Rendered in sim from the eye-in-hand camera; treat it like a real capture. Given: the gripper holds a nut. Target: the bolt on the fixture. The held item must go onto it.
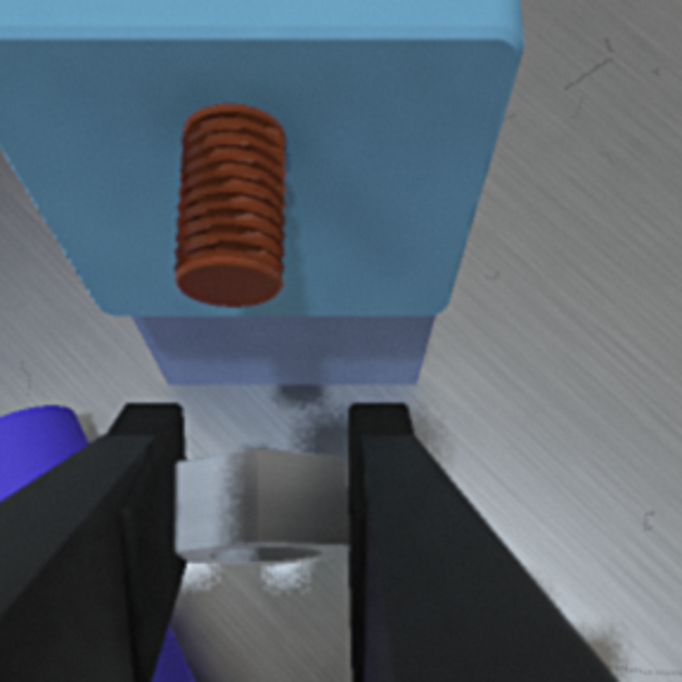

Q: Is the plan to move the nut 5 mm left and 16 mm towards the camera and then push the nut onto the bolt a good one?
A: No. Tilt the nut's rear end 2 degrees left, pivoting on its leading end. Then make that move, and push it straight on.
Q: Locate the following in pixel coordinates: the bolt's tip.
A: [228, 286]
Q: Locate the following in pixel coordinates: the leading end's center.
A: [264, 468]
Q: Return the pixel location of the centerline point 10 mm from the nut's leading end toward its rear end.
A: [266, 553]
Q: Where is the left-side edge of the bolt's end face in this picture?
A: [174, 284]
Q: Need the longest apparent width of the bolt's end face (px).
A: 108 px
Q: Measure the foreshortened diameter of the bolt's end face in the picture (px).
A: 45 px
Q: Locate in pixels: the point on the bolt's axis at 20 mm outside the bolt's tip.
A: [222, 468]
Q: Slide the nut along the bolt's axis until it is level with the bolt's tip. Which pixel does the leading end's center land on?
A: [267, 342]
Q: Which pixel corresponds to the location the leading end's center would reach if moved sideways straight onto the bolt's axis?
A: [223, 431]
